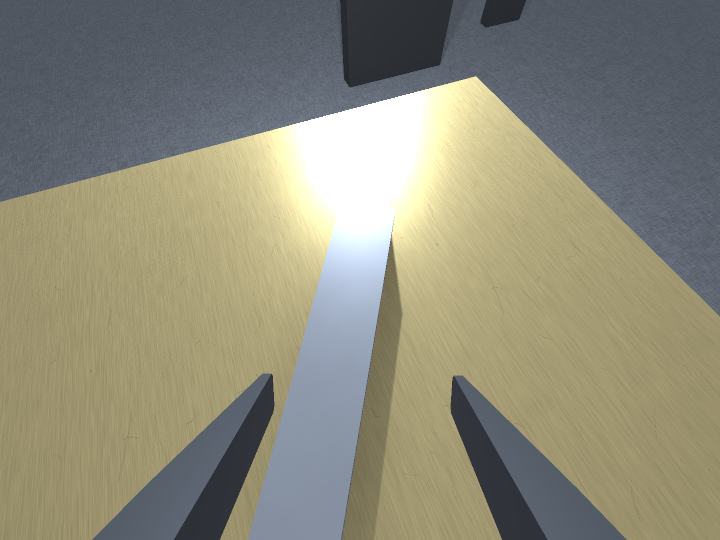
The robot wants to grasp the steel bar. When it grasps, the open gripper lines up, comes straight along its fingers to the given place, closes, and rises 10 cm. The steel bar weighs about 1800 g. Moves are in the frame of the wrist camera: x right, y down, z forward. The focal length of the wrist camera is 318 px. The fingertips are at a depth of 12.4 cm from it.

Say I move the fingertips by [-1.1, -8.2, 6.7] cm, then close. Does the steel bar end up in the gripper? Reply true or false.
false

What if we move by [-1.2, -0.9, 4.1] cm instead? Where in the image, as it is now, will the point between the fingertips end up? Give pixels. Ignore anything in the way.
[339, 343]

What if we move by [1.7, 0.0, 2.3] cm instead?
[399, 372]

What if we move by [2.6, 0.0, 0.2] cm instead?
[429, 390]

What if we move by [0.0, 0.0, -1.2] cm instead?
[362, 405]

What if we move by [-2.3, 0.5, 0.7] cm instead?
[306, 398]

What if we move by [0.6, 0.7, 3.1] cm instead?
[374, 382]

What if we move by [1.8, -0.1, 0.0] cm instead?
[407, 388]

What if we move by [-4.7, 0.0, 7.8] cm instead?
[287, 344]
